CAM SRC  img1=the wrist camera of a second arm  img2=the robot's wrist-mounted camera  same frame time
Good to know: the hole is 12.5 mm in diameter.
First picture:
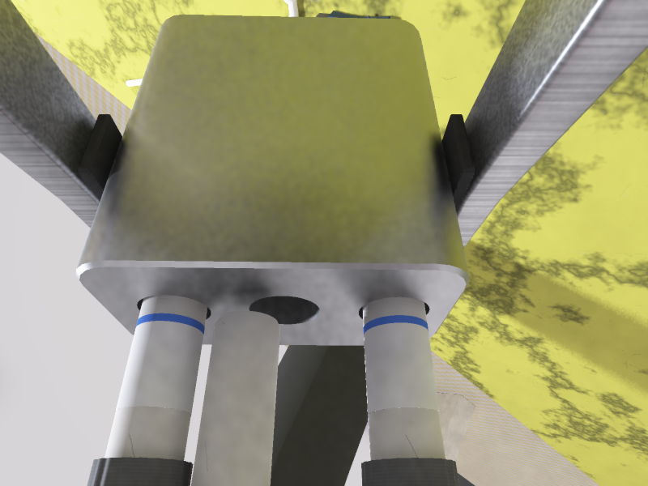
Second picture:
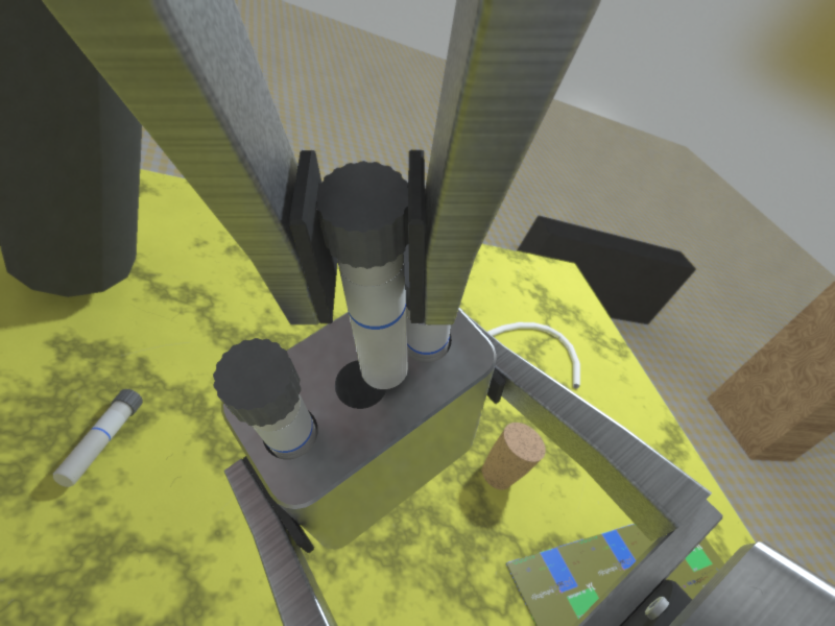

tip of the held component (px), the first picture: (248, 321)
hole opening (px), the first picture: (284, 311)
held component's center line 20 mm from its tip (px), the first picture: (234, 451)
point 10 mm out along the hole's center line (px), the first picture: (281, 367)
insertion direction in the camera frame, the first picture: [0.00, -0.85, 0.53]
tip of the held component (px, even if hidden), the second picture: (384, 369)
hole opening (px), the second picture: (361, 383)
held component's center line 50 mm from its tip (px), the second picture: (367, 231)
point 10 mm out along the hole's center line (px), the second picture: (357, 365)
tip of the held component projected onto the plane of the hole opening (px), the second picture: (385, 373)
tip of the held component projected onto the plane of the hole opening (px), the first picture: (249, 307)
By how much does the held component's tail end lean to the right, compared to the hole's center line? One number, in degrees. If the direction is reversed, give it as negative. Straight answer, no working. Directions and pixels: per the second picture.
0
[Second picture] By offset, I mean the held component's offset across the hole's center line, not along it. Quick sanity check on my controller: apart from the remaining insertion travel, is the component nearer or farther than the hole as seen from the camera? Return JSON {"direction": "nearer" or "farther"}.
{"direction": "farther"}
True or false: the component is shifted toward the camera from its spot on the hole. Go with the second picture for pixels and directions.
False
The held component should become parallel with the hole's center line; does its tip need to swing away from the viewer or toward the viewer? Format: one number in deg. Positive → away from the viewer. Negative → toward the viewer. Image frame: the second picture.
+1
